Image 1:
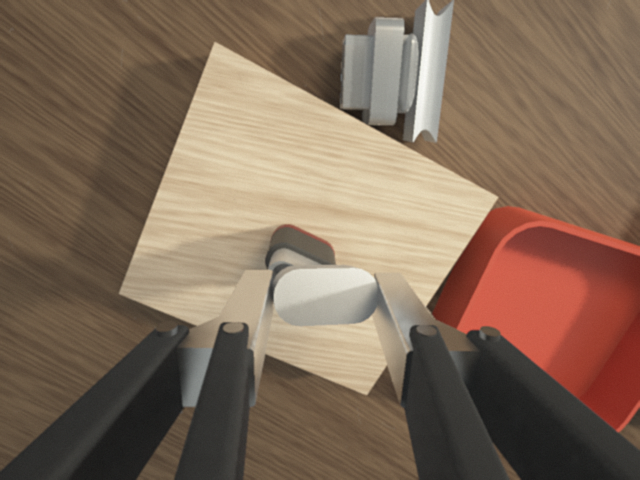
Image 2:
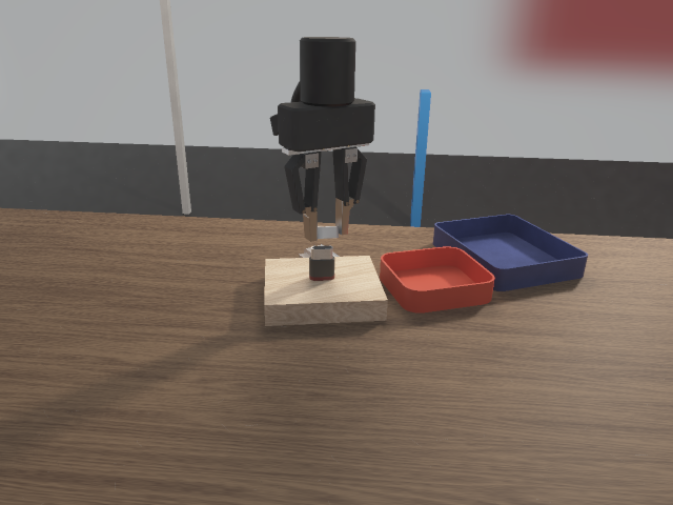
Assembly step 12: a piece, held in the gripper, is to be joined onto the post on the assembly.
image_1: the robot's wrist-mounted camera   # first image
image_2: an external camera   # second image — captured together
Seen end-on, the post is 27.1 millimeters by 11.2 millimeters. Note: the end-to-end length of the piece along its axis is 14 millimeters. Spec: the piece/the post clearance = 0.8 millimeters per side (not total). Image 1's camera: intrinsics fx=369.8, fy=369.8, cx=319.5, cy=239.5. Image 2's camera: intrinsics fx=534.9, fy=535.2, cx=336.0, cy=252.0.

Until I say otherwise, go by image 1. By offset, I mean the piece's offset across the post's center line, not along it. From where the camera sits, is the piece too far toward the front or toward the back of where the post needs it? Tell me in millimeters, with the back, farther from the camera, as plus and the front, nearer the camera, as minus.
-2.2 mm
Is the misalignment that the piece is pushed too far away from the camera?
No
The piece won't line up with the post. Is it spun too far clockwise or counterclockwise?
It's spun 25° too far counterclockwise.
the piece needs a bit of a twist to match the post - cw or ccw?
cw
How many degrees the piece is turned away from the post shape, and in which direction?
25° counterclockwise
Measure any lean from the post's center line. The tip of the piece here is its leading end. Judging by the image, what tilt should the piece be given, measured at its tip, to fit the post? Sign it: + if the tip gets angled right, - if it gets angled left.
9°
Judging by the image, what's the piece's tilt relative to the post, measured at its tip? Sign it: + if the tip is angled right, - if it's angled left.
-9°
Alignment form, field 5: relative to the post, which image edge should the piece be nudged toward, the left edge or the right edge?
Left edge
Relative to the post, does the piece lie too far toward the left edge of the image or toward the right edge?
It lies too far toward the right edge.
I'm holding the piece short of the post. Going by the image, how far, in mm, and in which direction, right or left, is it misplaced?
6.9 mm, right
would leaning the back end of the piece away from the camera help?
yes
